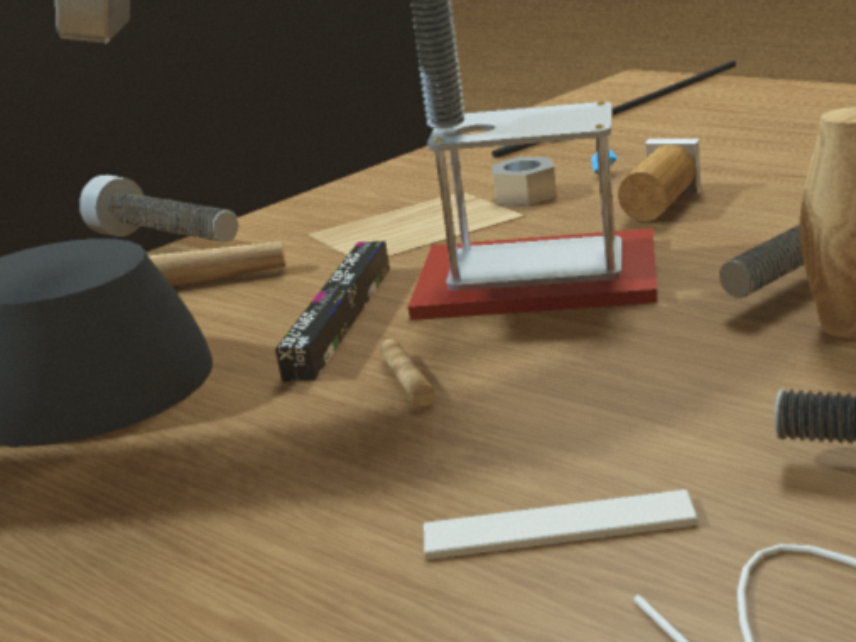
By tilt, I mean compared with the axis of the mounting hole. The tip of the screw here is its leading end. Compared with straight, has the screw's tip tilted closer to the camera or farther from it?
Farther from the camera.

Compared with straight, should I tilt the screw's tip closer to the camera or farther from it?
Closer to the camera.

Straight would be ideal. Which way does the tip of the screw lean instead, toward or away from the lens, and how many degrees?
Away from the lens, 9.0°

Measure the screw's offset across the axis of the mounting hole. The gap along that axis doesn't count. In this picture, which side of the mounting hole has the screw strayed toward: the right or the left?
It has strayed toward the left.

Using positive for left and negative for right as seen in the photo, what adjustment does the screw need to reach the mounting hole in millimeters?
-14.1 mm

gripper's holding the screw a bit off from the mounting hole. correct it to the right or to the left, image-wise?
to the right
